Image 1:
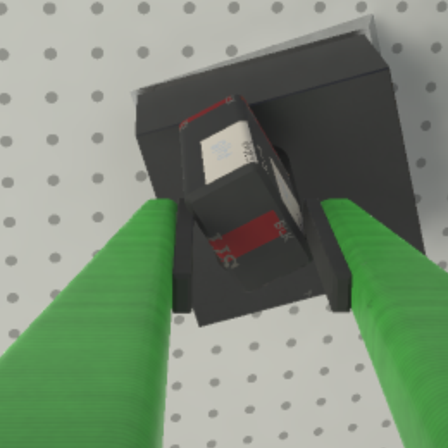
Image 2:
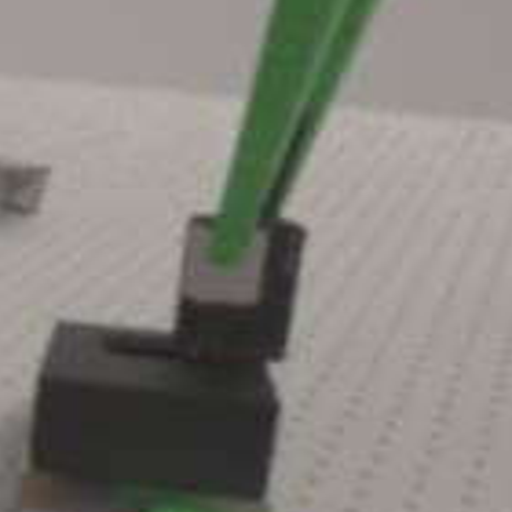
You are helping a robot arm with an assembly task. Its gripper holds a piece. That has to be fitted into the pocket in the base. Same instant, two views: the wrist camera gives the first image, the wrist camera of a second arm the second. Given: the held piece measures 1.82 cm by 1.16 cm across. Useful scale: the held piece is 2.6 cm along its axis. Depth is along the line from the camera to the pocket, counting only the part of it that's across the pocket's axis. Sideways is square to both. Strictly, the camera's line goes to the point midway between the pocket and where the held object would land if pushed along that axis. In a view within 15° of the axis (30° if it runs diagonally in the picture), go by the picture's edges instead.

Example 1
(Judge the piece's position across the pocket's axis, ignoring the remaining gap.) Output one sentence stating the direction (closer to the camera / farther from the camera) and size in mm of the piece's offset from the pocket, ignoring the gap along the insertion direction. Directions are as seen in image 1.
The piece is 11.9 mm closer to the camera.
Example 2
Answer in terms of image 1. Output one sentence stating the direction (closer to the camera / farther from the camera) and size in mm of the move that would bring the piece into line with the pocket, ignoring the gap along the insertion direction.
Move it 11.9 mm farther from the camera.
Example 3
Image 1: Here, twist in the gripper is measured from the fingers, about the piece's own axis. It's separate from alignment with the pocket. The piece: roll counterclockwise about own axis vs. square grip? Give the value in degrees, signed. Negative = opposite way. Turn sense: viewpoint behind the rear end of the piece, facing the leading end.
29.3
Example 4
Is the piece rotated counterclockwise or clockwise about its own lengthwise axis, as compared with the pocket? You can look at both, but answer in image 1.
counterclockwise
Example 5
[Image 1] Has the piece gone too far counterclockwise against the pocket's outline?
Yes
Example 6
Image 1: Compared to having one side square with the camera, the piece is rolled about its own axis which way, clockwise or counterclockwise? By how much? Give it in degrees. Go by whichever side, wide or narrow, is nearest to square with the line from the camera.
17.6° counterclockwise
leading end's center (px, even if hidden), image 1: [234, 150]
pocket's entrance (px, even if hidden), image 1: [252, 210]
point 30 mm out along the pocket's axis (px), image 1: [276, 322]
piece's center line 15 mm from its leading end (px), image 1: [243, 194]
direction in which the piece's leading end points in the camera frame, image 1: [-0.08, -0.36, 0.93]
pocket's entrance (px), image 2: [159, 348]
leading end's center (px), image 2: [226, 354]
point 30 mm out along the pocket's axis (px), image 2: [180, 191]
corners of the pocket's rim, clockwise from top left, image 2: [108, 334], [212, 345], [215, 363], [105, 351]
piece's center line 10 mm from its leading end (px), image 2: [234, 302]
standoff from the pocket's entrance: 0.1 mm
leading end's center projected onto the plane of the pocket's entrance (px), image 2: [226, 355]
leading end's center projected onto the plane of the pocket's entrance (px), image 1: [234, 149]
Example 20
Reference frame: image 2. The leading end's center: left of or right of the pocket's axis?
right
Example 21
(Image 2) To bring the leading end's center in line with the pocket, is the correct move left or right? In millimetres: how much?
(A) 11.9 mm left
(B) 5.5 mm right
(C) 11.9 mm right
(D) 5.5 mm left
A
